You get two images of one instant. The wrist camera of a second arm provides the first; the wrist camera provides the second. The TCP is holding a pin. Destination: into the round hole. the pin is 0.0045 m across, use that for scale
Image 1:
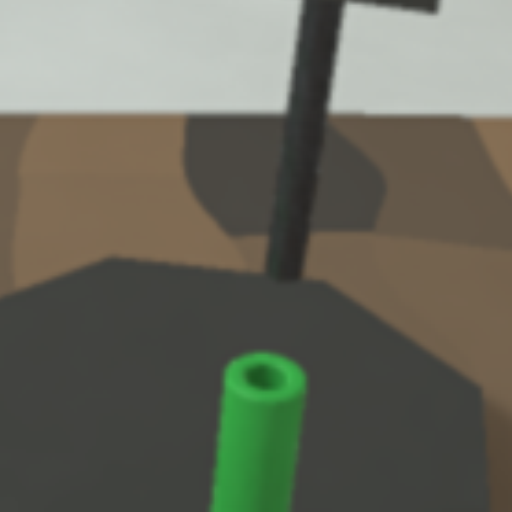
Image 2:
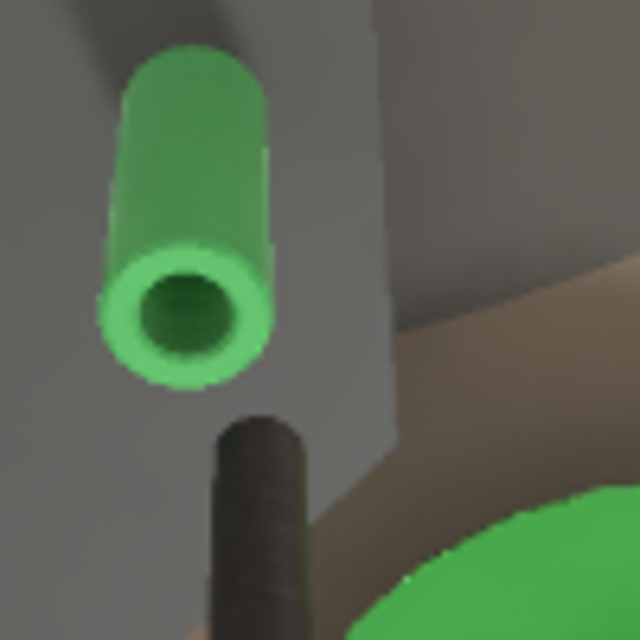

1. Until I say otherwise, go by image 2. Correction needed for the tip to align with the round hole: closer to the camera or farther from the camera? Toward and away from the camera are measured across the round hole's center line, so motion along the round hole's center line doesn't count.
Farther
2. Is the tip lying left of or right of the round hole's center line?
Right
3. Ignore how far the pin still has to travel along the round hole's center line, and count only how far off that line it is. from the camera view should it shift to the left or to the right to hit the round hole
to the left
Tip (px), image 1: (283, 272)
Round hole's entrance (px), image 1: (266, 375)
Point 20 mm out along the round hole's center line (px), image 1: (283, 231)
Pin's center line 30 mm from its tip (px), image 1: (319, 27)
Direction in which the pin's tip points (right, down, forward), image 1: [-0.13, 0.79, 0.60]
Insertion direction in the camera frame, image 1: [-0.11, 0.79, 0.61]
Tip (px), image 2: (259, 452)
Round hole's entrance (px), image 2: (185, 316)
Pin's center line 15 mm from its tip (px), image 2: (260, 606)
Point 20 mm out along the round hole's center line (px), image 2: (178, 493)
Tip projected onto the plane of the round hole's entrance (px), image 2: (256, 305)
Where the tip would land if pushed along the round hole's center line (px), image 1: (268, 395)
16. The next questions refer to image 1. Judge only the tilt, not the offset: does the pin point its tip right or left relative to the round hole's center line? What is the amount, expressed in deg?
Left, 1°
